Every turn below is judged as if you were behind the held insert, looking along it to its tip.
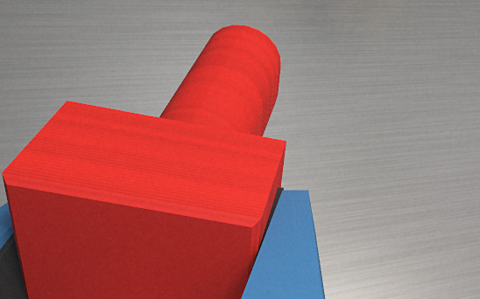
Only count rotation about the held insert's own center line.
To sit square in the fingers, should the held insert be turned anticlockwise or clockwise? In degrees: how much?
14.4 degrees anticlockwise

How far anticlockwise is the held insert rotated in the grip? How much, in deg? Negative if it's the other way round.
-14.4
